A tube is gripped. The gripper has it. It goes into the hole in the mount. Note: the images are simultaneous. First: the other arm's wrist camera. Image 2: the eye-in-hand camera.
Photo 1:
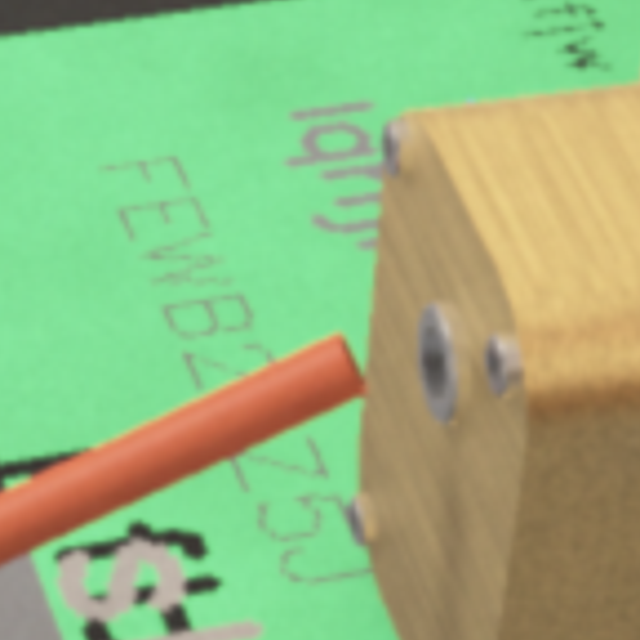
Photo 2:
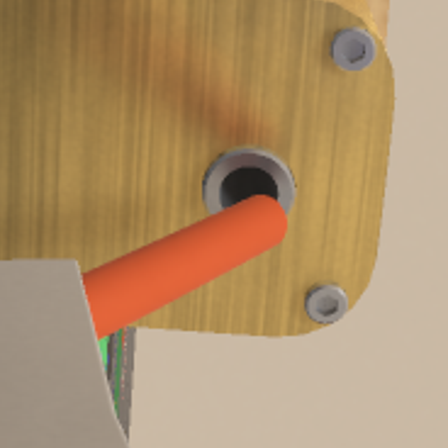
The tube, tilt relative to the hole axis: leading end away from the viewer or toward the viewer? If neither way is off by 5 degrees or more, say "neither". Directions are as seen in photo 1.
Toward
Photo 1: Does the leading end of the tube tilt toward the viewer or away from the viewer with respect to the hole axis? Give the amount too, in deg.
23 degrees toward
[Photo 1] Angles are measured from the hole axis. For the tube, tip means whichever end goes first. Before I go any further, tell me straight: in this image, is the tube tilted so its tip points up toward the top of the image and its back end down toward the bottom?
Yes
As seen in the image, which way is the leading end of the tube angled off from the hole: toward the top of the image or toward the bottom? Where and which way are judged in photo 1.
top
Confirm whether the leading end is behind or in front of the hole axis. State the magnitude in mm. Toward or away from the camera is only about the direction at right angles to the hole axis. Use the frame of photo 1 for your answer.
1.0 mm in front
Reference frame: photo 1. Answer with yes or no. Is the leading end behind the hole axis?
No
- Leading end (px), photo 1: [353, 363]
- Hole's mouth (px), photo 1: [434, 364]
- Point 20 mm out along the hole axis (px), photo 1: [219, 394]
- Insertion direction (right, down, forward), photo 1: [0.97, -0.16, 0.19]
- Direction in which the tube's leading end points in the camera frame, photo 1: [0.89, -0.38, -0.25]
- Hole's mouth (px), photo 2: [248, 194]
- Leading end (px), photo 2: [262, 221]
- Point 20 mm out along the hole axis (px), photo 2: [249, 266]
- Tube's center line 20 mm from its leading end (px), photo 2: [172, 266]
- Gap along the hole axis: 7.8 mm
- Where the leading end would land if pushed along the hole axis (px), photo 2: [261, 195]
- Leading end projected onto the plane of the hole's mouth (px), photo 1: [435, 351]
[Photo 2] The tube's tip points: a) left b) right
b
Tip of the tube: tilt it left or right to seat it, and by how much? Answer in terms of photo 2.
Left by 27°
